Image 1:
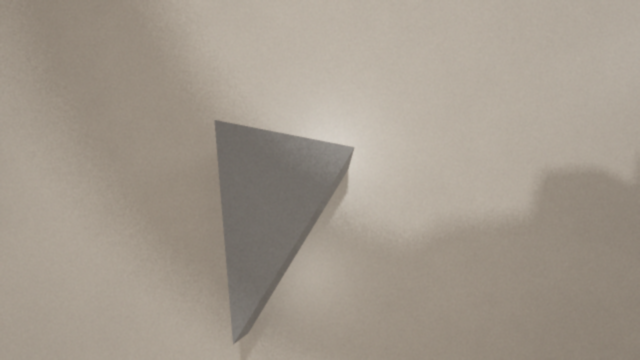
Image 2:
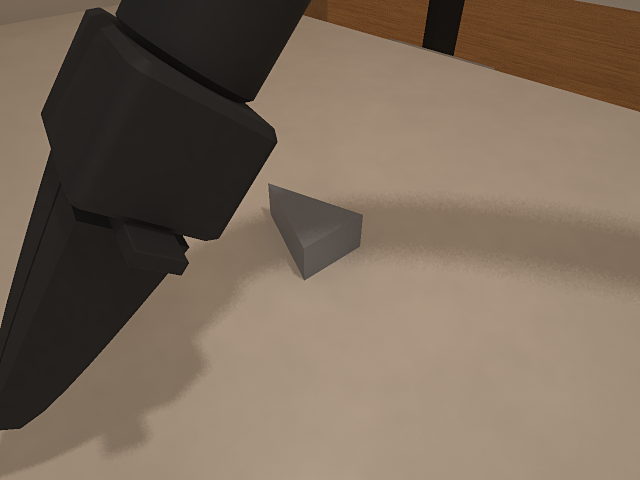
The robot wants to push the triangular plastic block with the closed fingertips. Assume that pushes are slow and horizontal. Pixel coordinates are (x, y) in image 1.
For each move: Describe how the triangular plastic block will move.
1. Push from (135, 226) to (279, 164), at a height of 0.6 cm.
It slides, and turns clockwise by about 40° (seen from above).
